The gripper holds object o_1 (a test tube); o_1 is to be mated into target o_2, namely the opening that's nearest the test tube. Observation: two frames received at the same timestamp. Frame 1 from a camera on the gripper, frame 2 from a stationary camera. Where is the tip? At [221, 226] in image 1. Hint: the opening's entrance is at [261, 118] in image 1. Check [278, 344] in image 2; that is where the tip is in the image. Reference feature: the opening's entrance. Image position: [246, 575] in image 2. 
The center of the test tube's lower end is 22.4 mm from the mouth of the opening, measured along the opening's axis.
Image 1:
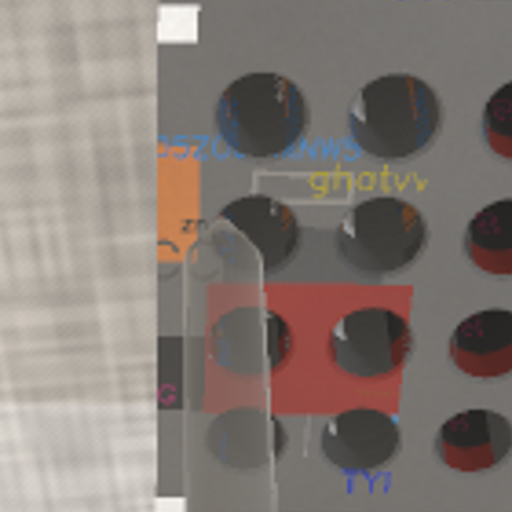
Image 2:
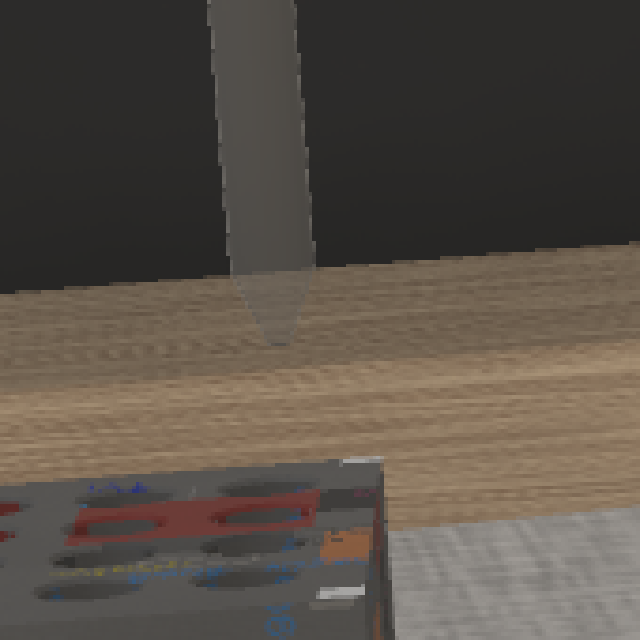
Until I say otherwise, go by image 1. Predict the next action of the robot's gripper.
Move the test tube 5 mm to the right. Then slide it straight in.
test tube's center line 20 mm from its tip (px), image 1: [225, 338]
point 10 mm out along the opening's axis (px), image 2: [238, 474]
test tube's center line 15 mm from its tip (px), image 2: [266, 191]
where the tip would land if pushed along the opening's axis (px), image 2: [297, 571]
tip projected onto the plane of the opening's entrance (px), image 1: [217, 118]
